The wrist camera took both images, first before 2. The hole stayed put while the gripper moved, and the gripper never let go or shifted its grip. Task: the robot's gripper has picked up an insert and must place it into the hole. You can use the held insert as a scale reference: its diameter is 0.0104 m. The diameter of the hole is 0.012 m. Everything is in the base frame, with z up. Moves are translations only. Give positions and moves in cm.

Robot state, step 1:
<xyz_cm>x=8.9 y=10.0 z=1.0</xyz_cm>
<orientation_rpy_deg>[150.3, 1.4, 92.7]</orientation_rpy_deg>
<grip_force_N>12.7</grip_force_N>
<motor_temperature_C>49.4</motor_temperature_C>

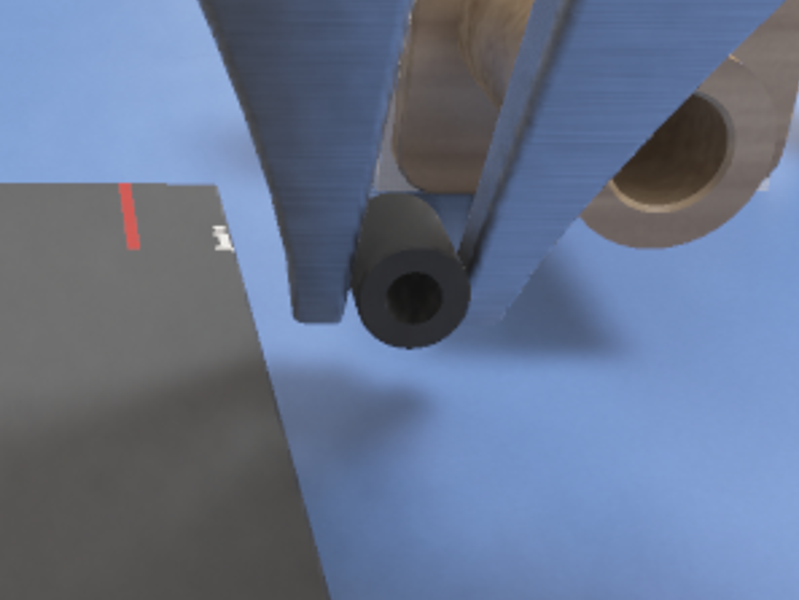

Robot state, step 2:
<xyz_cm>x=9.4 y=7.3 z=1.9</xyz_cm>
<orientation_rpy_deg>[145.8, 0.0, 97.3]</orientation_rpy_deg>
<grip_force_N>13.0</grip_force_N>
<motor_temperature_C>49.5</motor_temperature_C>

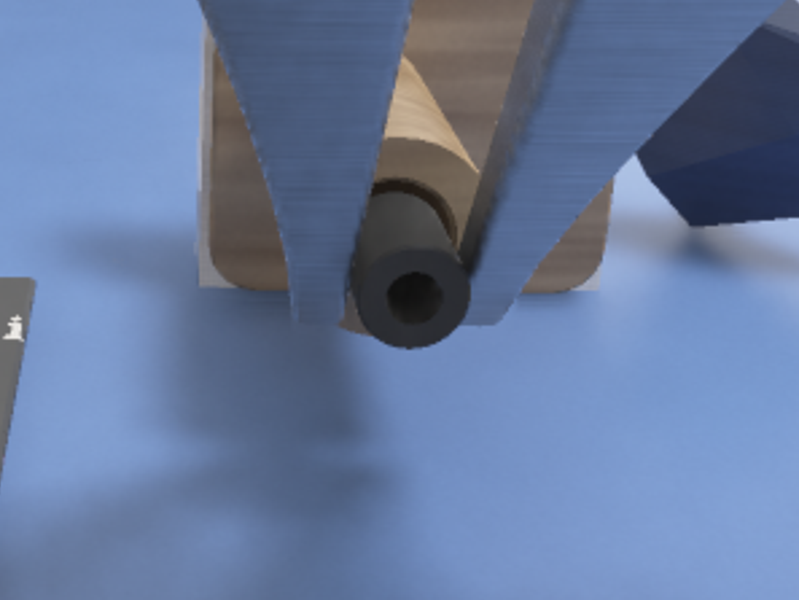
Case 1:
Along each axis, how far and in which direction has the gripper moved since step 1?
x=0.5 y=-2.7 z=0.9
